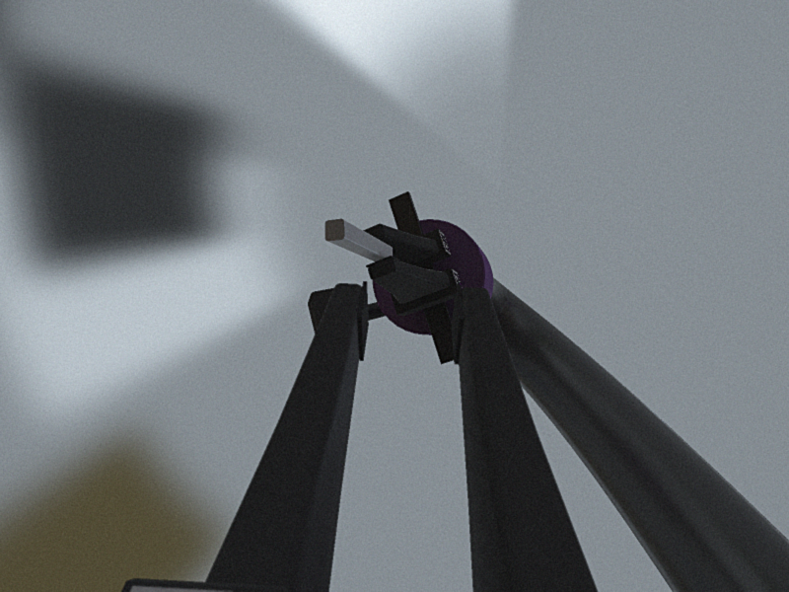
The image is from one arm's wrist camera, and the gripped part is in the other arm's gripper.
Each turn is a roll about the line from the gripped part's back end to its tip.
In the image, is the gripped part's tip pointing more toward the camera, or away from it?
Toward
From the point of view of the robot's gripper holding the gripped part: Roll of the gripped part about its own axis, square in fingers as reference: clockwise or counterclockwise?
Counterclockwise
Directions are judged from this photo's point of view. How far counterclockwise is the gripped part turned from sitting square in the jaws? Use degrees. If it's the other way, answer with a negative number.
-16.4
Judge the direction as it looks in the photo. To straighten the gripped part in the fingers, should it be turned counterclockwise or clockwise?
Counterclockwise
